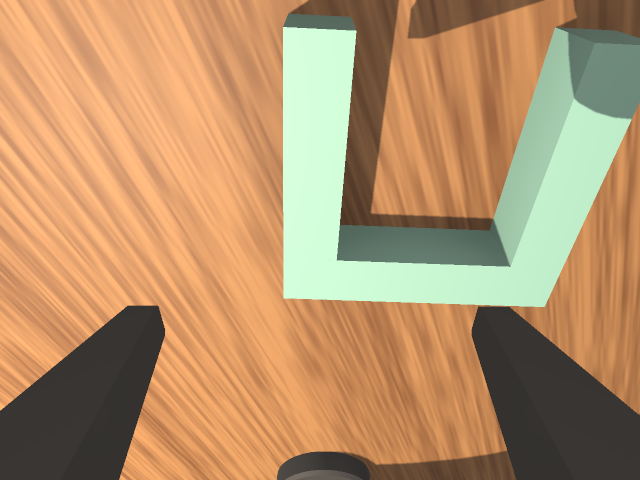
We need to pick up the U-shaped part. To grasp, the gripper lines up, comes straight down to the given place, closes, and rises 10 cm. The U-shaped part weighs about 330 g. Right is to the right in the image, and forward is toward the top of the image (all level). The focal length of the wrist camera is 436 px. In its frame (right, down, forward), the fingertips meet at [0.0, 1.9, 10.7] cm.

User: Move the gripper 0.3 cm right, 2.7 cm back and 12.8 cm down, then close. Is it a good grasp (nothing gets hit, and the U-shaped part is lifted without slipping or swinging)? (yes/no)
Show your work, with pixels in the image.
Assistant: Open fingertips: [250, 178] and [397, 178]
Their height above the table: 1.2 cm
Way in: clear.
The fingers overlap it by 2.3 cm from their tips.
Width at the pads: 2.7 cm
Once gripped, the pads press on it head-on.
Weight: about 330 g
Center of mass: [427, 202], 6.0 cm horizontally from the middle of where it's gripped
The pads can hold that.
Answer: yes

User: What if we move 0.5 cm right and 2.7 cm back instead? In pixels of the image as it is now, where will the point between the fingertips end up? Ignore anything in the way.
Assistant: [336, 386]

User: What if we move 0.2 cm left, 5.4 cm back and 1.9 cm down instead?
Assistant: [312, 390]
